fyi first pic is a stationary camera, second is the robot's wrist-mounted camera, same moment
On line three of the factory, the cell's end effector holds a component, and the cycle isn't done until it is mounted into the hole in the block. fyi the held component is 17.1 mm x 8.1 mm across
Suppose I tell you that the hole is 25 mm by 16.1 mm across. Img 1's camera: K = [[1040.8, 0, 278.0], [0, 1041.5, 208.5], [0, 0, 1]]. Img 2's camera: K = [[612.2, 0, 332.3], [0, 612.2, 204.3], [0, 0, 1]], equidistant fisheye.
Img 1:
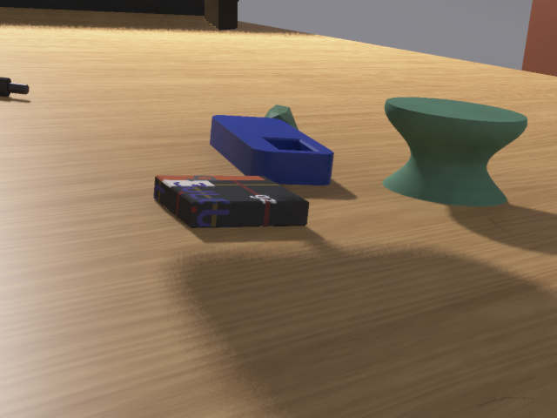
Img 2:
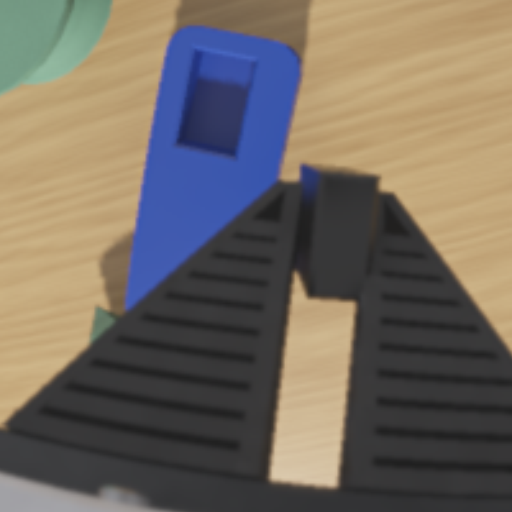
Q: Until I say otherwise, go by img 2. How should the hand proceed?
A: Tilt the component's tail end 9° left and 7° down in the image, pivoting on its tip. Turn it 7° clockwise, as seen from its tail end. Shift the component 28.6 mm left and 17.3 mm up in the image. Then slide it straight in.
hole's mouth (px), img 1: (289, 144)
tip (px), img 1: (220, 25)
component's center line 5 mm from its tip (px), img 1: (220, 13)
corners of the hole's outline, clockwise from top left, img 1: (263, 137), (298, 139), (317, 151), (280, 149)
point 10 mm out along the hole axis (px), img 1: (292, 120)
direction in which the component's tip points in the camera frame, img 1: [-0.02, 0.91, 0.41]
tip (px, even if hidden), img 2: (318, 211)
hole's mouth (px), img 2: (214, 102)
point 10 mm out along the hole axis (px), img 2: (205, 105)
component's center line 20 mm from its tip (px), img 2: (333, 227)
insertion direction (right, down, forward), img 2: [0.03, -0.22, 0.98]
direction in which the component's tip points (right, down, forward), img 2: [-0.13, -0.10, 0.99]
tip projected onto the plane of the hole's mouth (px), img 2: (327, 170)
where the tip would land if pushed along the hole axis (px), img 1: (211, 135)
